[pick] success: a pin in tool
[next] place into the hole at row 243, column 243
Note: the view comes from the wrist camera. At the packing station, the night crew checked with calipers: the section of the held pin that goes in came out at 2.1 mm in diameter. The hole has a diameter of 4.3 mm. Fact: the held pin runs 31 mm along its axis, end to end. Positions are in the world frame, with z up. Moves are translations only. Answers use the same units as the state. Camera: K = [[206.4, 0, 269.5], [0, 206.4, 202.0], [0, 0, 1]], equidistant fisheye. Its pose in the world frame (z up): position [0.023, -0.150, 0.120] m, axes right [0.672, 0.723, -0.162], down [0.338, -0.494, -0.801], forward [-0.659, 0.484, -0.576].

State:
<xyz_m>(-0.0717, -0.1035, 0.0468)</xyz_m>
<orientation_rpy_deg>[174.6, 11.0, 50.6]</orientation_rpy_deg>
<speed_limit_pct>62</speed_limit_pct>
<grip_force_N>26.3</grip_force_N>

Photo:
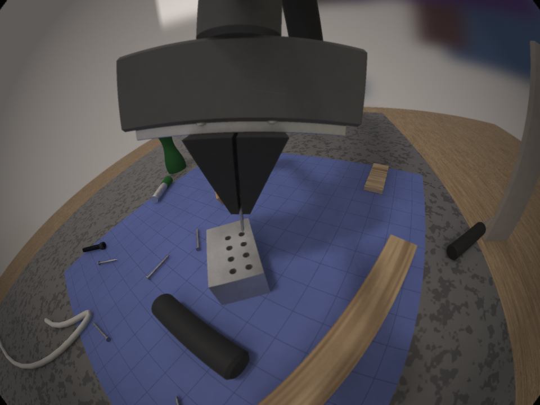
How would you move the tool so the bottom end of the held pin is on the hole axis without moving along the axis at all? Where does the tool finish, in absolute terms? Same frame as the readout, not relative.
(-0.0680, -0.1072, 0.0468)
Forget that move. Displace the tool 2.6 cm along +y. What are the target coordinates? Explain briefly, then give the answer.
Now at (-0.0717, -0.1035, 0.0468)
Move by (0.0000, 0.0260, 0.0000)
x: -0.0717 + 0.0000 = -0.0717
y: -0.1035 + 0.0260 = -0.0775
z: 0.0468 + 0.0000 = 0.0468
=> (-0.0717, -0.0775, 0.0468)
